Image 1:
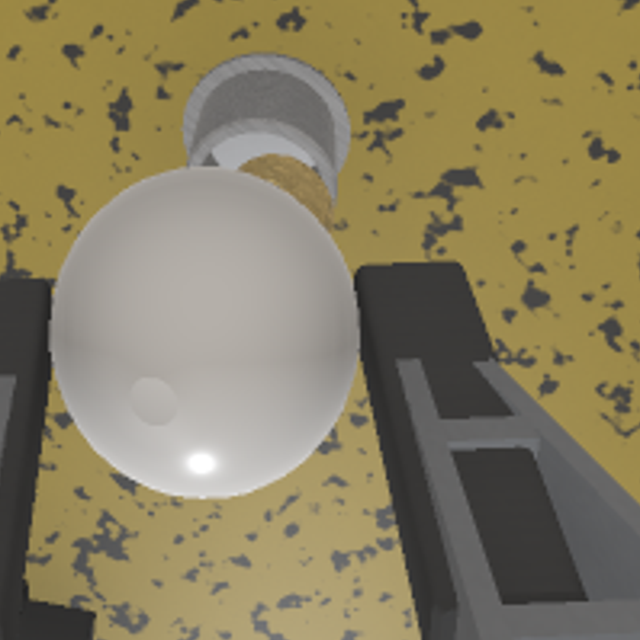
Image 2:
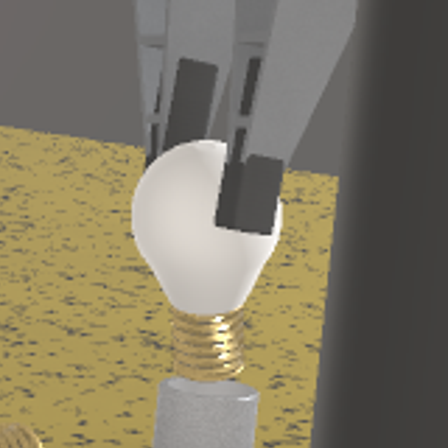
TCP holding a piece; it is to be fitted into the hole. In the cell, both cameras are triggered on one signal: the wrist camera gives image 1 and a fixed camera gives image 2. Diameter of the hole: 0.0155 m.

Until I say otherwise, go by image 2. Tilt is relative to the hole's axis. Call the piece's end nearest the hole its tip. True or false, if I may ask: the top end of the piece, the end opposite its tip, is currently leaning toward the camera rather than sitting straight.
True
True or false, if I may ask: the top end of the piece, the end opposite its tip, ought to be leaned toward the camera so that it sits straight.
False
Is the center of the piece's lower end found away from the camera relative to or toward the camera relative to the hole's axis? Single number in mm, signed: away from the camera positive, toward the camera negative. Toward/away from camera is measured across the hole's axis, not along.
2
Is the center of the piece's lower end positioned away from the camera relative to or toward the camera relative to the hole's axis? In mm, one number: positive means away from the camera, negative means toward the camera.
2
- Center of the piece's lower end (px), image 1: [278, 209]
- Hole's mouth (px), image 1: [259, 190]
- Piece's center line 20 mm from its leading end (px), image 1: [235, 276]
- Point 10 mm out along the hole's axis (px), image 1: [254, 236]
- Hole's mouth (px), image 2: [209, 387]
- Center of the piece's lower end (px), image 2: [208, 367]
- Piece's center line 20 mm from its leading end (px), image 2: [207, 269]
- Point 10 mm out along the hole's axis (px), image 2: [214, 334]
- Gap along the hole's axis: 3 mm
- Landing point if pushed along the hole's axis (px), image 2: [206, 384]
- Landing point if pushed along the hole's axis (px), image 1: [279, 195]
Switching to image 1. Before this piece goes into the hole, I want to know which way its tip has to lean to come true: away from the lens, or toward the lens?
Toward the lens
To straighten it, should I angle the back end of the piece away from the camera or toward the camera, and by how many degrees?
Away from the camera, 11 degrees
